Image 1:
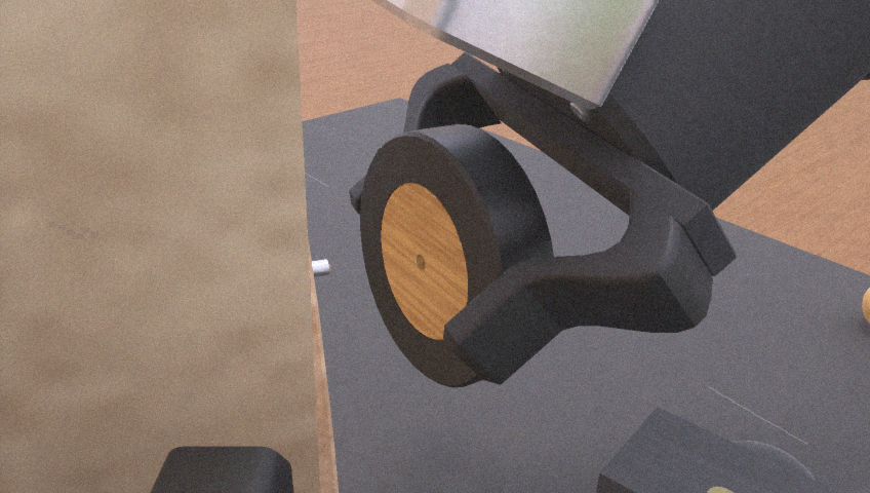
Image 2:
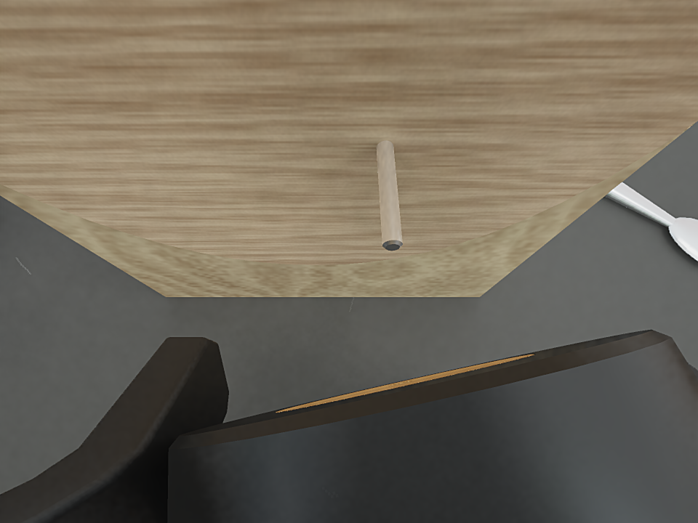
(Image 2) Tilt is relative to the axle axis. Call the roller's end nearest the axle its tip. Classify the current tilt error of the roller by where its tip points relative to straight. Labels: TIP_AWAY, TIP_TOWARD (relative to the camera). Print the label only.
TIP_TOWARD

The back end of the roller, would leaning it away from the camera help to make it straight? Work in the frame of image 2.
No

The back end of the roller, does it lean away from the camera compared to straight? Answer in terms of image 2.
Yes

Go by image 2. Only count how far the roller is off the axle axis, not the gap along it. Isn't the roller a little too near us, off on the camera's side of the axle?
No

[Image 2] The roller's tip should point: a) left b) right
b

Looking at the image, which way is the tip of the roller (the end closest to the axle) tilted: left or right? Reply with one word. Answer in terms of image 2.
left
